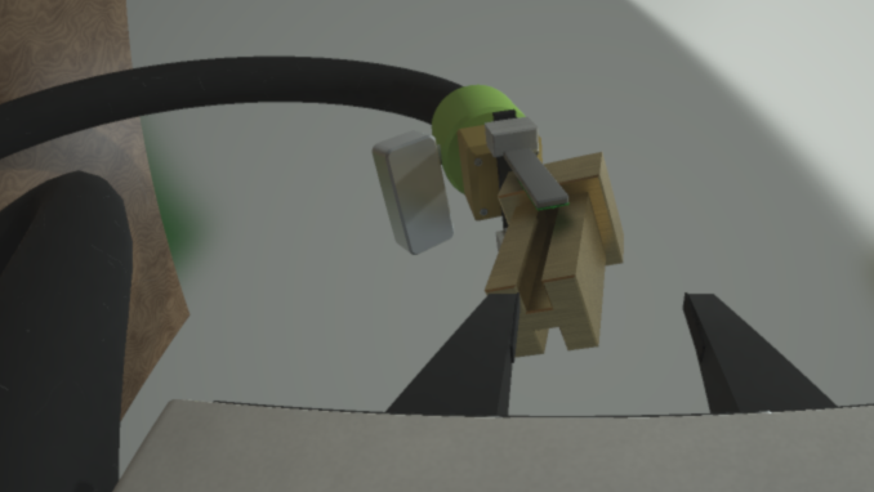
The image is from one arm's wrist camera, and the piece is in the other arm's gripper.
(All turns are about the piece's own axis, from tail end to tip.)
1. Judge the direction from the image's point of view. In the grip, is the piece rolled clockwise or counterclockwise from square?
Counterclockwise

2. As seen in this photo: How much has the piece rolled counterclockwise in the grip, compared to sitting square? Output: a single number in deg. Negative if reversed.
+15

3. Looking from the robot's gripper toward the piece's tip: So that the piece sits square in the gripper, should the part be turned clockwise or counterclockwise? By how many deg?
Counterclockwise, 15 deg
